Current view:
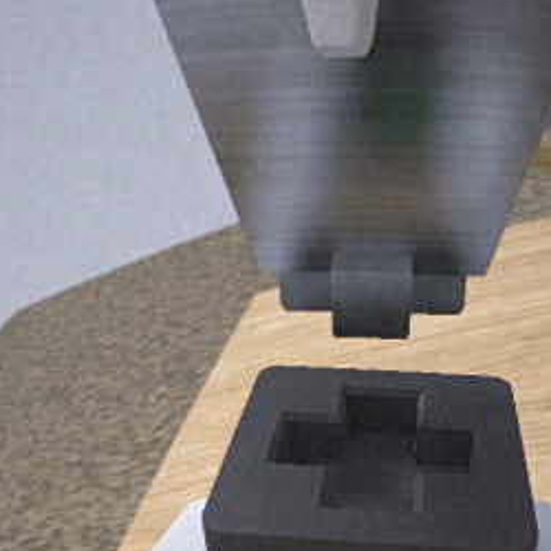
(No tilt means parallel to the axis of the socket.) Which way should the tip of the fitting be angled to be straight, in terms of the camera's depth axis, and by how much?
Toward the camera, 3°

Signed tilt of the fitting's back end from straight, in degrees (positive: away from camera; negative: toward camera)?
-3°

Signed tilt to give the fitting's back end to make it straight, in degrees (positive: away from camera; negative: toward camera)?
+3°

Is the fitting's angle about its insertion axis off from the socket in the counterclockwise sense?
Yes.

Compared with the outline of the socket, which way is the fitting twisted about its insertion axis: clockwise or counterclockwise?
It's twisted counterclockwise.

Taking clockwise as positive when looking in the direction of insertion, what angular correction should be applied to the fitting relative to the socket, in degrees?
2°

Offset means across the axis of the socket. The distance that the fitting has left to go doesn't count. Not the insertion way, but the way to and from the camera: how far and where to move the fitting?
22.4 mm closer to the camera

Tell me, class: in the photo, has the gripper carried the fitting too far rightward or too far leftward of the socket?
It has carried it too far leftward.

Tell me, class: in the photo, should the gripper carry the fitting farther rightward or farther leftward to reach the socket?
It should carry it farther rightward.
